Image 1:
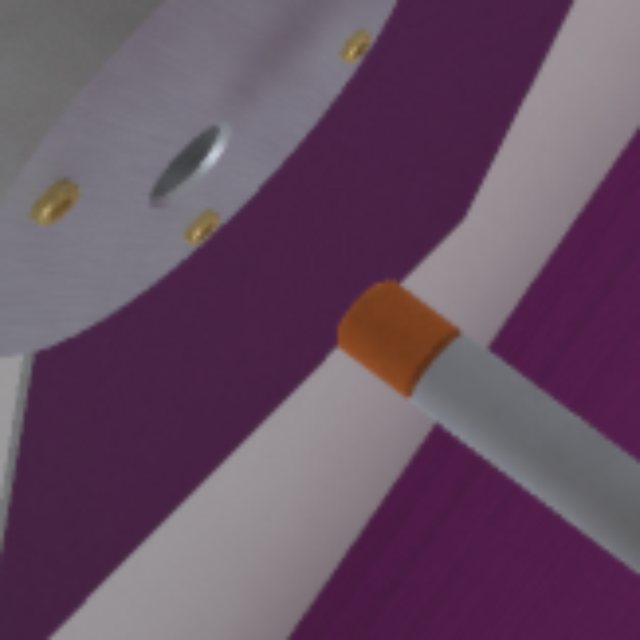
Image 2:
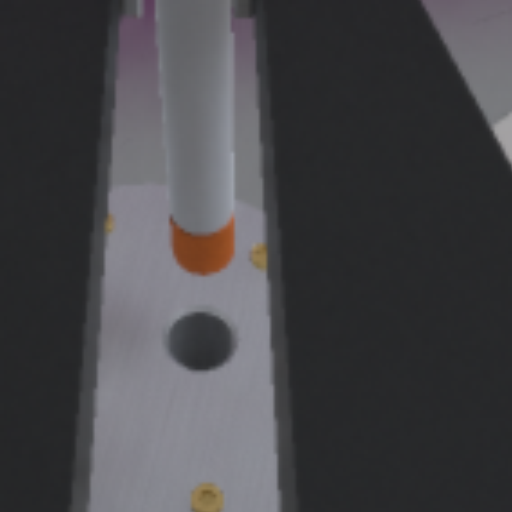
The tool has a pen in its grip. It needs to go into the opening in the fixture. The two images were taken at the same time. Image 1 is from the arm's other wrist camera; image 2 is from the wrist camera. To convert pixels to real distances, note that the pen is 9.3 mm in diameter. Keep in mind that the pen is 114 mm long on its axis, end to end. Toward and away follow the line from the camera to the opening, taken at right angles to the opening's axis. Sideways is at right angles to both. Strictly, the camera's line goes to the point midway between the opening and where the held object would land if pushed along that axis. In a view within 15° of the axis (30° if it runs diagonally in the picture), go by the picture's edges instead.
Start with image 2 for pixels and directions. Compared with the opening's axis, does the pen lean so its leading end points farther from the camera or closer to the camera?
farther
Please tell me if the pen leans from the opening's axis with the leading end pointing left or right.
right
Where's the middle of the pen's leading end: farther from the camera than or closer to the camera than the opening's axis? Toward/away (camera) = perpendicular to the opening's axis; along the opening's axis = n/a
closer
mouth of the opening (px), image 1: x=190, y=165
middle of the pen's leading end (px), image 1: x=360, y=309
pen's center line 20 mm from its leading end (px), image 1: x=499, y=413
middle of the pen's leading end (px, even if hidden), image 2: x=203, y=250
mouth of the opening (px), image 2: x=200, y=337
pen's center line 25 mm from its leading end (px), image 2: x=199, y=147
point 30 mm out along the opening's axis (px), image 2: x=202, y=214
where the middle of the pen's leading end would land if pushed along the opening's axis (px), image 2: x=201, y=358
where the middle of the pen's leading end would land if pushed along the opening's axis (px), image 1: x=173, y=170
